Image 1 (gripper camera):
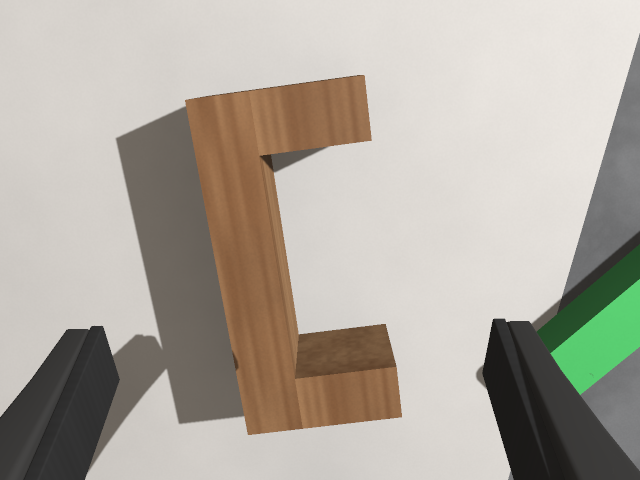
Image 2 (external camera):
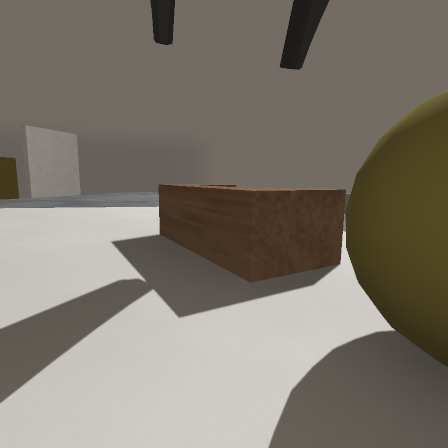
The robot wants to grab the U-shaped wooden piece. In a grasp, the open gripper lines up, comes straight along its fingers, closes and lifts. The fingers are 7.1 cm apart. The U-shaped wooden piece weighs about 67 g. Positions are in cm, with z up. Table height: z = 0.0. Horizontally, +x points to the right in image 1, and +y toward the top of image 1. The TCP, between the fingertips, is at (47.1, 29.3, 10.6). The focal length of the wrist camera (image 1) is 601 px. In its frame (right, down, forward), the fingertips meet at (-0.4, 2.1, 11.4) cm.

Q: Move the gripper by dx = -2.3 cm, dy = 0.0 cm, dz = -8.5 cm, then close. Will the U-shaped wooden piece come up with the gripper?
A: Yes.
